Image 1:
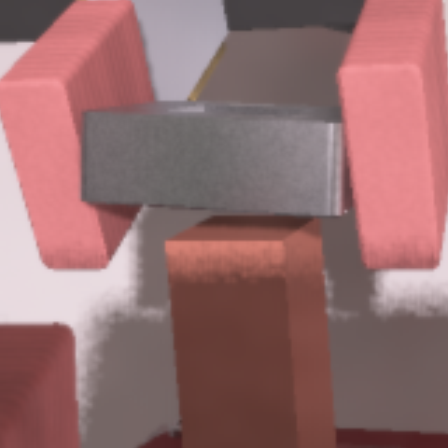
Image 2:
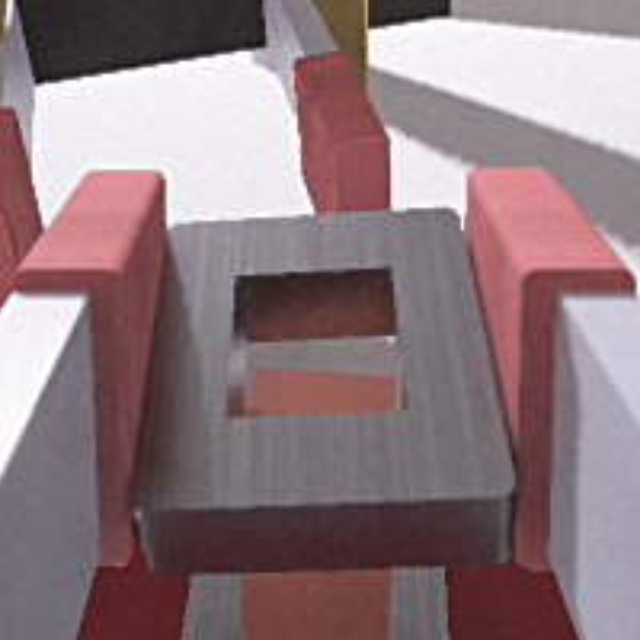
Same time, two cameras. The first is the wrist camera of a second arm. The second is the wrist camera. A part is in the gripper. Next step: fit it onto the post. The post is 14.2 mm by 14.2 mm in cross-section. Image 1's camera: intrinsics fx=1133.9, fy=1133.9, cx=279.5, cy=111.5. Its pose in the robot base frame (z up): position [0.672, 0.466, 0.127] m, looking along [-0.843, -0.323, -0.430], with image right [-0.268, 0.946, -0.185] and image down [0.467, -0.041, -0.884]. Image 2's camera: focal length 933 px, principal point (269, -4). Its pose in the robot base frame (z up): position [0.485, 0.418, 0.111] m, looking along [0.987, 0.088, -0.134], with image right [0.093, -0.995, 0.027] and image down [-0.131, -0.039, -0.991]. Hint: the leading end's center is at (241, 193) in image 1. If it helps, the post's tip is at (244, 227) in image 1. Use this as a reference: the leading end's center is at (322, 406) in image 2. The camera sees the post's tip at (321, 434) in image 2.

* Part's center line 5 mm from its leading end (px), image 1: (243, 151)
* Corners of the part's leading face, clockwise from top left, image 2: (182, 288), (457, 273), (514, 566), (146, 578)
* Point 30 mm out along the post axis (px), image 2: (328, 188)
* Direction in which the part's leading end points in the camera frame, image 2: [0.10, 0.84, 0.53]
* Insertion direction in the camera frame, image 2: [0.01, 0.87, 0.48]
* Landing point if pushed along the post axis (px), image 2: (321, 434)
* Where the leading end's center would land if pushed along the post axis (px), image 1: (244, 227)

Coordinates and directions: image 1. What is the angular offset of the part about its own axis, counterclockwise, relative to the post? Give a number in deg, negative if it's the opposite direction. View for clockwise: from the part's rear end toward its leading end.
4

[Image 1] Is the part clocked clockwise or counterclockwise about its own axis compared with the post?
Counterclockwise

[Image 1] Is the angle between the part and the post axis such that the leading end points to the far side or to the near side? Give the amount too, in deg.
Near side, 2°

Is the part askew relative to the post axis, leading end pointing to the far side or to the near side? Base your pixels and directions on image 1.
Near side
